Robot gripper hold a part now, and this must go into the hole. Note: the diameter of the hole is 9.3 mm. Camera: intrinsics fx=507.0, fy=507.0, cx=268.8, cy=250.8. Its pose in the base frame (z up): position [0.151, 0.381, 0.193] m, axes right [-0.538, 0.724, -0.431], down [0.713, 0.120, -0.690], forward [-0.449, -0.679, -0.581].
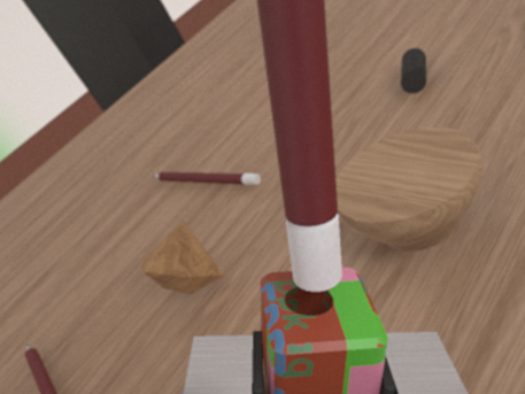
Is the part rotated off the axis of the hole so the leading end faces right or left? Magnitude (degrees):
7° right
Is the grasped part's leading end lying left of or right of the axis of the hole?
right
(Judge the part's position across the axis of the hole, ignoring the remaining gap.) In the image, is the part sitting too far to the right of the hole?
Yes
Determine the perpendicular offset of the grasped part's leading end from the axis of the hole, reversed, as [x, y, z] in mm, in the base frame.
[0.9, -1.0, 0.6]
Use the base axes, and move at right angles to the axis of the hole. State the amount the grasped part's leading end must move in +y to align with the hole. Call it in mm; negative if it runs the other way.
-1.0
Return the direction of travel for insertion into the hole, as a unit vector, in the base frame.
[0.36, -0.26, -0.89]
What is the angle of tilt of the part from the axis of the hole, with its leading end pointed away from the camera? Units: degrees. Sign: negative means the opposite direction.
3
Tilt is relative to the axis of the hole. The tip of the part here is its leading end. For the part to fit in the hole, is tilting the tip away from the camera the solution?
No
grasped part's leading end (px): [317, 280]
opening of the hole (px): [309, 299]
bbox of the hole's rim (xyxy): [284, 285, 333, 315]
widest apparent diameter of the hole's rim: 50 px
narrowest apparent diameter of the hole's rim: 30 px
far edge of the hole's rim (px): [310, 285]
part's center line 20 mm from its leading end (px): [308, 182]
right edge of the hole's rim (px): [333, 301]
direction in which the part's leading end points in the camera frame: [0.13, 0.82, 0.56]
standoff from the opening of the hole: 4.5 mm
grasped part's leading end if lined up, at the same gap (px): [310, 280]
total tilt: 8°
